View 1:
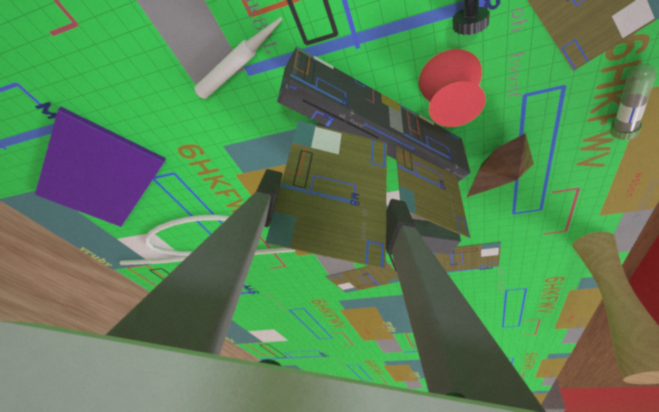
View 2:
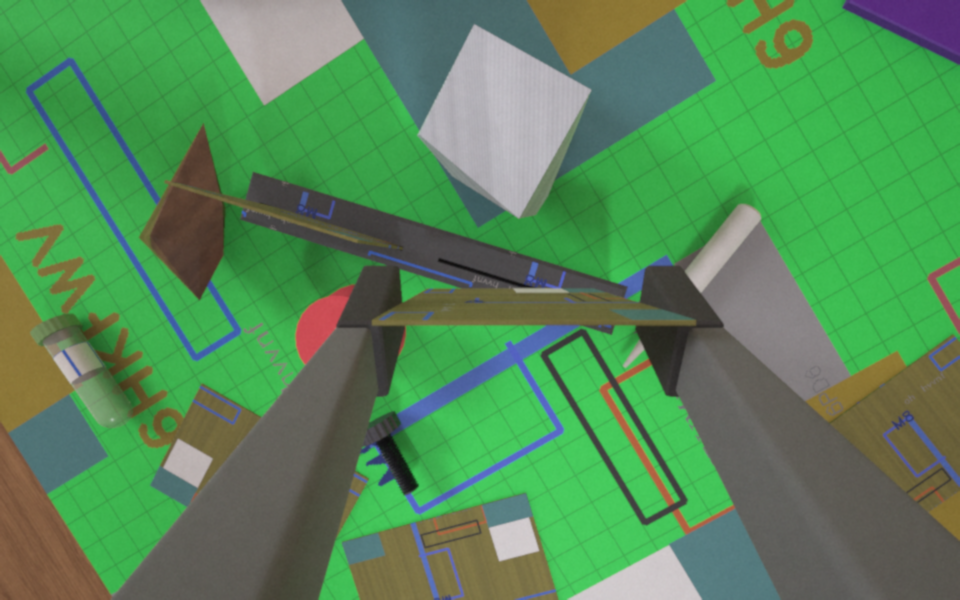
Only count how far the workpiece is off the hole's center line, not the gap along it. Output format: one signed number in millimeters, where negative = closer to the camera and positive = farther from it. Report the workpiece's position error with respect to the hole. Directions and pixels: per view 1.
-2
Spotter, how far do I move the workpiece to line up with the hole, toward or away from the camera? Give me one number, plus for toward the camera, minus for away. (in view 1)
-2 mm
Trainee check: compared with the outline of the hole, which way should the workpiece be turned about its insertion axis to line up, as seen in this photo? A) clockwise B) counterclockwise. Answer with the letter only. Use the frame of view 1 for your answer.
A
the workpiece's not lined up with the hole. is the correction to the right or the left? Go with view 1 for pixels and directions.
to the left
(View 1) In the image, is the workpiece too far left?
No
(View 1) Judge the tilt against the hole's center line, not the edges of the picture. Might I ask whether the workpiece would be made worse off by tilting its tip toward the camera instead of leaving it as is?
No
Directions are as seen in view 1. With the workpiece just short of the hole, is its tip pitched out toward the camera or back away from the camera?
Back away from the camera
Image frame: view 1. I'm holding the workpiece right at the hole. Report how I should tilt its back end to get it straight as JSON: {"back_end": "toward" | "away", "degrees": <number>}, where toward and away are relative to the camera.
{"back_end": "away", "degrees": 2}
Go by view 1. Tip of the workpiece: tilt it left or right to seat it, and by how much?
Left by 3°
